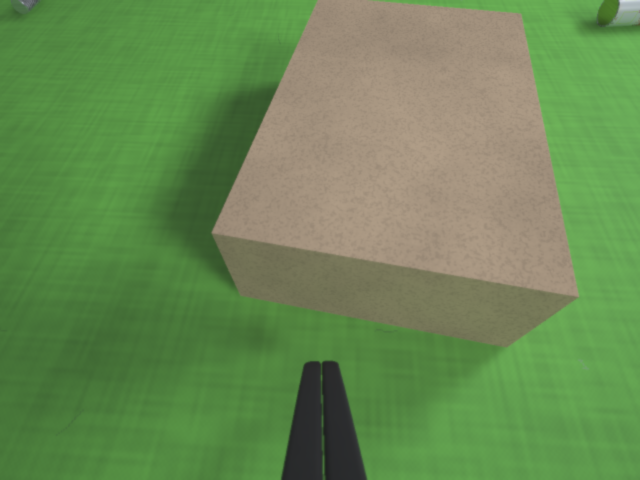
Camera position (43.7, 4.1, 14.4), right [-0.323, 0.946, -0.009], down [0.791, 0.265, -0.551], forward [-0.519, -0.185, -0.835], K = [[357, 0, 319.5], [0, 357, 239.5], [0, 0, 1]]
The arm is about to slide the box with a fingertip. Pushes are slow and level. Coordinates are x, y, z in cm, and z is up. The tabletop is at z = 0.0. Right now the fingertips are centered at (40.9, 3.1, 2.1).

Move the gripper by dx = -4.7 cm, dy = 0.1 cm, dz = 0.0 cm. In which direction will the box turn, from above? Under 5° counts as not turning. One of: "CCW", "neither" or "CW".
neither
